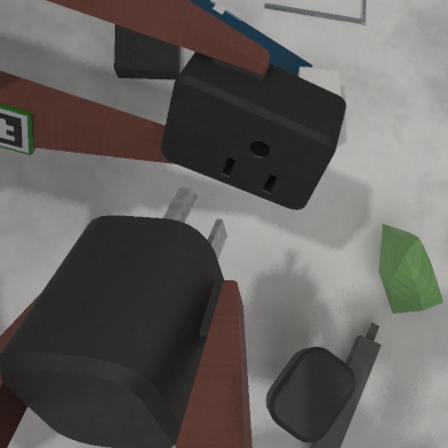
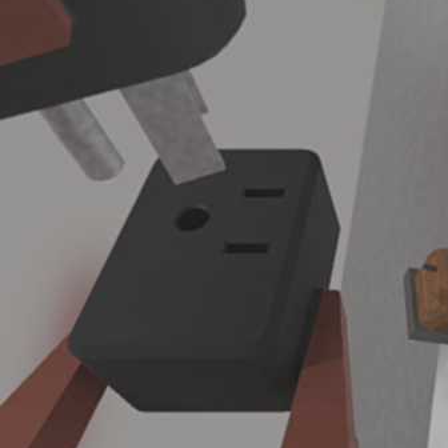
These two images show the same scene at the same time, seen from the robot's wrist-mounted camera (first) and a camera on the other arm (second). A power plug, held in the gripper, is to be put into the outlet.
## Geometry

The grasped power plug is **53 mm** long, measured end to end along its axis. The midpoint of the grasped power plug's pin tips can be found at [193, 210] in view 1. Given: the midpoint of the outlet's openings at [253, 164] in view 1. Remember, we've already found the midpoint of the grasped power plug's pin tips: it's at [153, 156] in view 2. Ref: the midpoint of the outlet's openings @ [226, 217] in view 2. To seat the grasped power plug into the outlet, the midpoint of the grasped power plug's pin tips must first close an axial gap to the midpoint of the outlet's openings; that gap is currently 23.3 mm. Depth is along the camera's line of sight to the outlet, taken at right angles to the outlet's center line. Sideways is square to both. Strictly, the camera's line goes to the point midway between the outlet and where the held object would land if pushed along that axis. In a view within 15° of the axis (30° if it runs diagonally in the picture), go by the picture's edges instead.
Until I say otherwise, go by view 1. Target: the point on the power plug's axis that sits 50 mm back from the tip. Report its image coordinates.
[100, 399]

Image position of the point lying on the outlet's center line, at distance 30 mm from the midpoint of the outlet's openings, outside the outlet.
[222, 241]

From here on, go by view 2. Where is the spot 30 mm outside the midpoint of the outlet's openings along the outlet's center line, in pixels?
[150, 72]

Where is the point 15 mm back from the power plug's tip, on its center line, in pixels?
[95, 60]

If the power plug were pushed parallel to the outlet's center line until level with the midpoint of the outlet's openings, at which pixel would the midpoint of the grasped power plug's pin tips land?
[215, 260]

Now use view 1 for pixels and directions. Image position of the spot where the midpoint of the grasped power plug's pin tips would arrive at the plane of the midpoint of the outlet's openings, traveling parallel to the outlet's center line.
[222, 153]

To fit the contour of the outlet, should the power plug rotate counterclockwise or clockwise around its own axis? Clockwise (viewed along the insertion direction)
clockwise

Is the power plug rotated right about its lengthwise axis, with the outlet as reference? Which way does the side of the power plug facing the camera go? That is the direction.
no

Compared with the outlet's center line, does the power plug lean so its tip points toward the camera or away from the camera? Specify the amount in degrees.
away, 0.5 degrees

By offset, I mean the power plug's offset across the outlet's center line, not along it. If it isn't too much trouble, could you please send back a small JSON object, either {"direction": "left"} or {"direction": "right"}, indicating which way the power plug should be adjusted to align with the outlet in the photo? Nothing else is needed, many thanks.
{"direction": "right"}

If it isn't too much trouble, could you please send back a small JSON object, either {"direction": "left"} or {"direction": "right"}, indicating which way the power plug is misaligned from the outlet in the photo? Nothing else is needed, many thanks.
{"direction": "left"}

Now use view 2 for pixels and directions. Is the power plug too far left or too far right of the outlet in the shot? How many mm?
Left, 4.8 mm

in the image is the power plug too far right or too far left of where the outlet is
too far left
